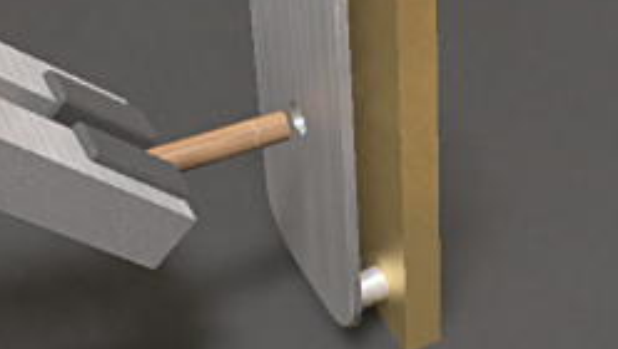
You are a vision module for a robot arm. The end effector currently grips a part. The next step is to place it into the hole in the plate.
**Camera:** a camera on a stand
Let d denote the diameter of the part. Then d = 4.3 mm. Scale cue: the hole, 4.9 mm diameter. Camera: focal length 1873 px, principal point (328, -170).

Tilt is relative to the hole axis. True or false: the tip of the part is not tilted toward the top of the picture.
True

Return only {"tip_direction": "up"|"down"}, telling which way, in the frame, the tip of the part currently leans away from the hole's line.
{"tip_direction": "down"}

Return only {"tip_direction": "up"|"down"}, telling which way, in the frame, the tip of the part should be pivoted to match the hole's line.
{"tip_direction": "up"}
